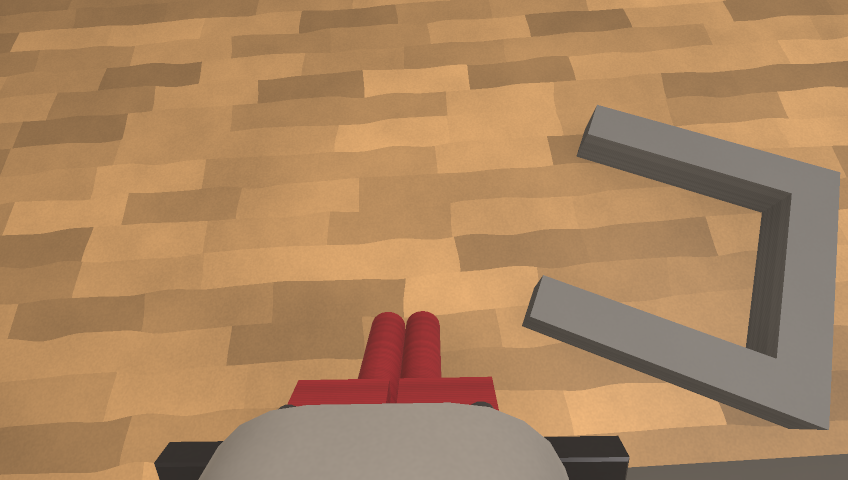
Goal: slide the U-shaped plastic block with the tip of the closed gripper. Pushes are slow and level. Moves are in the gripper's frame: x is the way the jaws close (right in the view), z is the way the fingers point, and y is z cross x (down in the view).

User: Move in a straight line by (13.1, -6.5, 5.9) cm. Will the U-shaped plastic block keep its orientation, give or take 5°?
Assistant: No

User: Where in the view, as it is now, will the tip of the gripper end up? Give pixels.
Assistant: (747, 105)

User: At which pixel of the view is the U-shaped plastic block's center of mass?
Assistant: (709, 257)

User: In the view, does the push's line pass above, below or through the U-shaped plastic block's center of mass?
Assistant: Above it
